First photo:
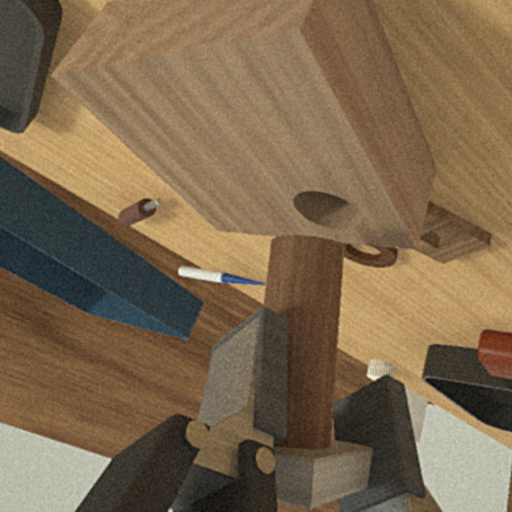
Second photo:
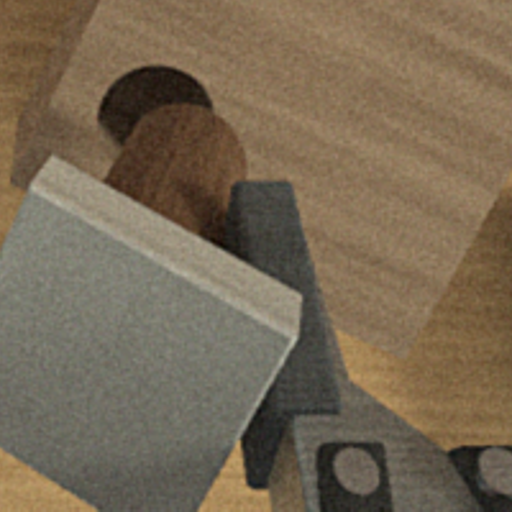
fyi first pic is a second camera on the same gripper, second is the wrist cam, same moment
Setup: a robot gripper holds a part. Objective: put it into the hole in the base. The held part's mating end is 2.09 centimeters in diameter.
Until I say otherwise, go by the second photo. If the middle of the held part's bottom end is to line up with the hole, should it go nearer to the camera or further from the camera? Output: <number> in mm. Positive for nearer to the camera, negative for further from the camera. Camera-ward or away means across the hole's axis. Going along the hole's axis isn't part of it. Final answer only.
2.7

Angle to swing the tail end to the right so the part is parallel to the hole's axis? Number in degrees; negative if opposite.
16

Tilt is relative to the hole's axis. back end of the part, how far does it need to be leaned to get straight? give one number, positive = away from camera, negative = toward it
+5°

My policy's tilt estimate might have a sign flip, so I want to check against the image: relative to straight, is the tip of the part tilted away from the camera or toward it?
The tip is tilted away from the camera.

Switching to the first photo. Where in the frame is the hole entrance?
(327, 211)

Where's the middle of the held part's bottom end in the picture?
(307, 244)

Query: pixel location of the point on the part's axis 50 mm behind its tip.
(289, 438)

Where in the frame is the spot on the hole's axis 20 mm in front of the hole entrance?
(306, 270)

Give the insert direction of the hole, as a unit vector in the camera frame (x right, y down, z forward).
[0.33, -0.83, 0.46]

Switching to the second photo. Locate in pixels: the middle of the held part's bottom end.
(185, 162)

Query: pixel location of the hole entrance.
(156, 122)

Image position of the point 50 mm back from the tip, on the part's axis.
(119, 325)

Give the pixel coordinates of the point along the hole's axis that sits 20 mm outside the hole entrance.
(168, 167)

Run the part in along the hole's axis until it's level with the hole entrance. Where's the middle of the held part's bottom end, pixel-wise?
(176, 131)

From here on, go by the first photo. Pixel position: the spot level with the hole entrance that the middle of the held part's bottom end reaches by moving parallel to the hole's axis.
(322, 204)

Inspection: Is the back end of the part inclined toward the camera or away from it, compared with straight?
The back end is inclined 9° away from the camera.

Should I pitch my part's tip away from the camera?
Yes.
